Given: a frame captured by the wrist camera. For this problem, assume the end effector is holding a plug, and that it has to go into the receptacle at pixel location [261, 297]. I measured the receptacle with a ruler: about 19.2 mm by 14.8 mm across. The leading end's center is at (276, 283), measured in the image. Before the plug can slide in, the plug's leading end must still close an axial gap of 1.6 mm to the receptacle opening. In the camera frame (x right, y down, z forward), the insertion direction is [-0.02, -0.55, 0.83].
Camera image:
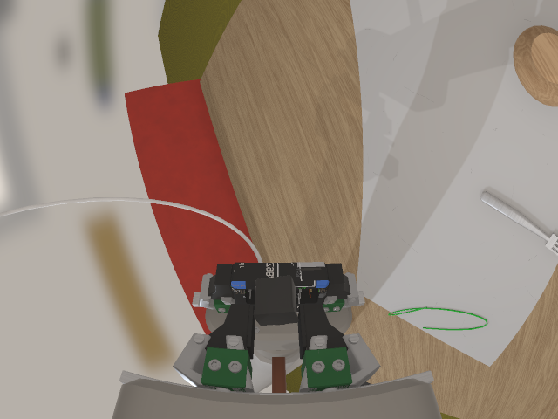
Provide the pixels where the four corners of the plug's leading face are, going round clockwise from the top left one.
(255, 278), (291, 274), (295, 288), (262, 291)
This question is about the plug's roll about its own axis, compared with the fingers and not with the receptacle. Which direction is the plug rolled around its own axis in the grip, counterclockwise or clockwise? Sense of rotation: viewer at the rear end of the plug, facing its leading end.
counterclockwise
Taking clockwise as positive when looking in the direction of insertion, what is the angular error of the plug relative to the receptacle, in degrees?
-13°
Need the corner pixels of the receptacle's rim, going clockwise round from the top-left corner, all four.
(243, 289), (278, 289), (278, 304), (246, 303)
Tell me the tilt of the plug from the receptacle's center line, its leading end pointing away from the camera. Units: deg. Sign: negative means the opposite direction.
-8
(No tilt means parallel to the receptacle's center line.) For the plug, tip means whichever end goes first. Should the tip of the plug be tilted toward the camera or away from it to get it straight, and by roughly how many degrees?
Away from the camera, 8°
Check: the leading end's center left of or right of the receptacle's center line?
right
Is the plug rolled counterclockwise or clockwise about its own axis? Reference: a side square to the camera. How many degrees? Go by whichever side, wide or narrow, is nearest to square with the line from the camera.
13° counterclockwise
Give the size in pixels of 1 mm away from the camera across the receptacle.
1.0
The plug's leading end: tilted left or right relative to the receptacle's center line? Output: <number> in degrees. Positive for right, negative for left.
0
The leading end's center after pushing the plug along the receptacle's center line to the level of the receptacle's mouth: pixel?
(276, 281)
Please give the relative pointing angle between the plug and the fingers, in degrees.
11
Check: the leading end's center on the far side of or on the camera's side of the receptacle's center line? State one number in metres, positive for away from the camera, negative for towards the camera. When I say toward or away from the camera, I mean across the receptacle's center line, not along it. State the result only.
-0.0148
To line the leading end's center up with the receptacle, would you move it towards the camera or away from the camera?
away
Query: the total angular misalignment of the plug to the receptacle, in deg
8
